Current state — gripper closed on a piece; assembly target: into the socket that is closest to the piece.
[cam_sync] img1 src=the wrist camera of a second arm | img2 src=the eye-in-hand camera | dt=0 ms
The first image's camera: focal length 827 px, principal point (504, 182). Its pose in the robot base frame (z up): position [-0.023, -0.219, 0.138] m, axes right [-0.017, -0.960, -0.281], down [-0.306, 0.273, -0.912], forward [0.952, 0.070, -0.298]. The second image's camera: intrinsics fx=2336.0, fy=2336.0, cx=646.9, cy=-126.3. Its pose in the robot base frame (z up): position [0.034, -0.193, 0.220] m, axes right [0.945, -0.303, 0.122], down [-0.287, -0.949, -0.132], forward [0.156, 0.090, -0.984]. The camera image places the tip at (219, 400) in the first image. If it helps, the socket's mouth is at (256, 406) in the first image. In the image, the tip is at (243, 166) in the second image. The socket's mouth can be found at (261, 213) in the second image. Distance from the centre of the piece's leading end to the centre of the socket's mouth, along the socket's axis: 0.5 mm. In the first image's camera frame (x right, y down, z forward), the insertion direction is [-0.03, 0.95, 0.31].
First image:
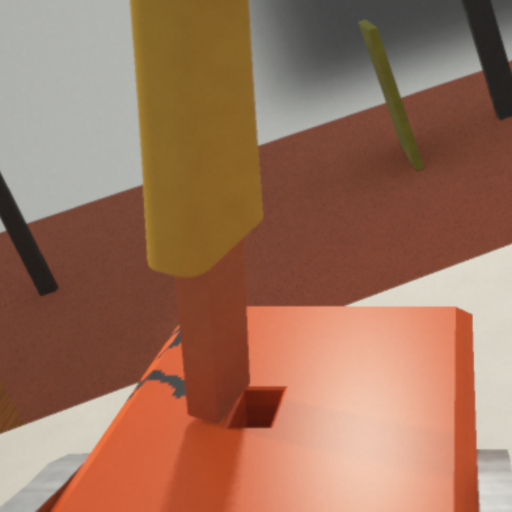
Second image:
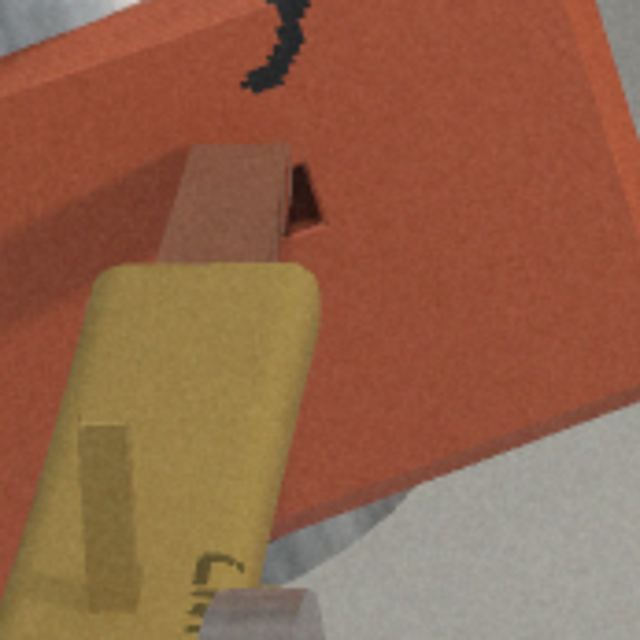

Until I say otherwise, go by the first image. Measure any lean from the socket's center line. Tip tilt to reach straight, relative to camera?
10.9° toward the camera.
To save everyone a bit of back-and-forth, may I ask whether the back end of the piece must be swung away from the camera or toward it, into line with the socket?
Away
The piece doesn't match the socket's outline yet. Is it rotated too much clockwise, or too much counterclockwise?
It's rotated too much clockwise.
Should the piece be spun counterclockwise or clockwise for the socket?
Counterclockwise
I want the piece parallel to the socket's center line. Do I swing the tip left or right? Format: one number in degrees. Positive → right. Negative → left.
1.2
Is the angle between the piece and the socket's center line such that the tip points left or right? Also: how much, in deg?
Left, 1.2°
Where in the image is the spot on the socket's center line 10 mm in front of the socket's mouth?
(247, 281)
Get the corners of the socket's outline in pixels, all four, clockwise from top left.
(244, 388), (284, 387), (269, 426), (226, 426)
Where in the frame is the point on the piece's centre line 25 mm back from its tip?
(197, 77)
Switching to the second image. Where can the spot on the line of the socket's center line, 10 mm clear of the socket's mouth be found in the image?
(273, 286)
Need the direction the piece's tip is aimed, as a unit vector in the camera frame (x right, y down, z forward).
[-0.06, -0.29, 0.96]
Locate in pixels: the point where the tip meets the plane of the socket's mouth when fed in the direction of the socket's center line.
(242, 163)
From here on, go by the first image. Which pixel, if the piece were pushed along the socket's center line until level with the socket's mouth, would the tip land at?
(220, 406)
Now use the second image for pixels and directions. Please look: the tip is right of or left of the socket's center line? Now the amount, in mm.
Left, 0.5 mm
